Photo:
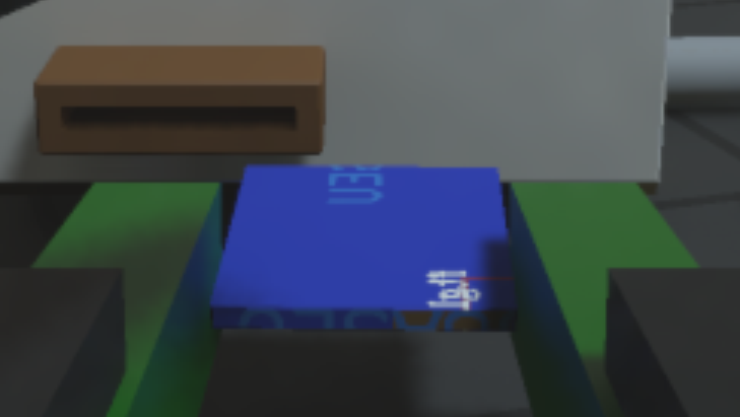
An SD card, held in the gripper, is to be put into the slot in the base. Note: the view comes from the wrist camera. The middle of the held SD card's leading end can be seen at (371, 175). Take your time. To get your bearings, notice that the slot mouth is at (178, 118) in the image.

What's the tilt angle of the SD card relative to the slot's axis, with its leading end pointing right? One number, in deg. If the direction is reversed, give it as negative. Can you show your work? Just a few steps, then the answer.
Leading end at (371, 175)
30 mm back along its center line: (363, 308)
If it were straight, that would be at (373, 302)
The difference has a component of 8.1 px left
At about 12.59 px/mm, that's 8.1 / 12.59 = 0.6 mm
Its back end leans asin(0.6 / 30) = 1° that way, so its leading end points right
So: 1
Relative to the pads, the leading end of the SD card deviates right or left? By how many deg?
right, 1°
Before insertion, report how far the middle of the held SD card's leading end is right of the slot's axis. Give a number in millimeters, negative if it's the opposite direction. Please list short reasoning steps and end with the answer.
Leading end at (371, 175), slot at (178, 118)
Gap along the axis ≈ 16.0 mm
Pushed straight in, it lands at (371, 124)
Its miss has a component of 190.9 px right
Scale that way ≈ 9.57 px/mm
Offset = 190.9 / 9.57 = 19.9 mm
So: 19.9
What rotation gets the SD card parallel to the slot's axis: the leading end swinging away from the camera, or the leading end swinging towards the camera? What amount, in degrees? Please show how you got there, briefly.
Leading end at (371, 175)
30 mm back along its center line: (363, 308)
If it were straight, that would be at (373, 302)
The difference has a component of 7.4 px away from the camera
At about 11.58 px/mm, that's 7.4 / 11.58 = 0.6 mm
Its back end leans asin(0.6 / 30) = 1° that way, so its leading end points towards the camera
So: away, 1°
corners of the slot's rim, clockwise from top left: (60, 106), (296, 106), (296, 131), (62, 131)
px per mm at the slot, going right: 9.6
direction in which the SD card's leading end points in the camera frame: [0.02, -0.38, 0.92]
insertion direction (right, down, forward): [0.00, -0.37, 0.93]
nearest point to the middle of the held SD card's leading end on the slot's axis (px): (161, 169)
